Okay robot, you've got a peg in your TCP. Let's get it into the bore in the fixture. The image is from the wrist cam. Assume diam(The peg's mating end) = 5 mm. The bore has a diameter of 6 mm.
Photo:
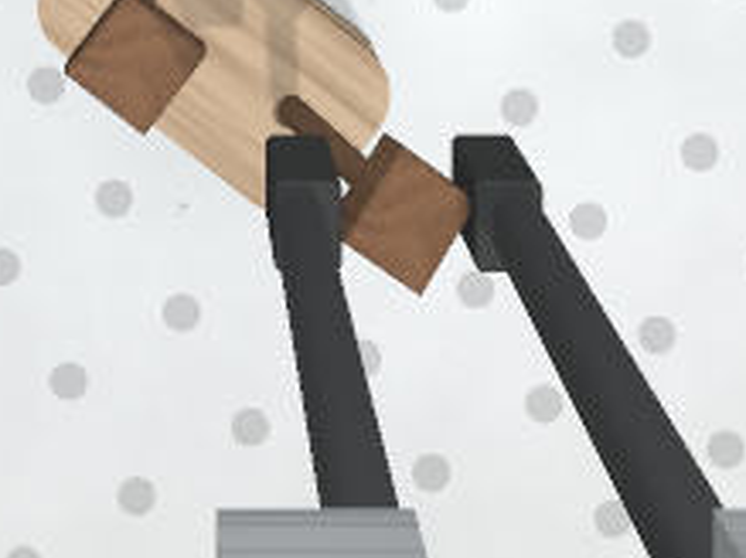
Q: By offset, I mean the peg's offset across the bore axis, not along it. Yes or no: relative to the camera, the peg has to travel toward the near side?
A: No

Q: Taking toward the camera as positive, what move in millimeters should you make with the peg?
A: -1.5 mm
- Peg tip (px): (290, 108)
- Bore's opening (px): (289, 112)
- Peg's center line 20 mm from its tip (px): (339, 154)
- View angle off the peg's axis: 31°
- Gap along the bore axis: 2.5 mm
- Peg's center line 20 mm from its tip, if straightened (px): (303, 157)
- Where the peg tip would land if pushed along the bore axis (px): (289, 103)
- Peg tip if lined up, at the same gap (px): (291, 117)
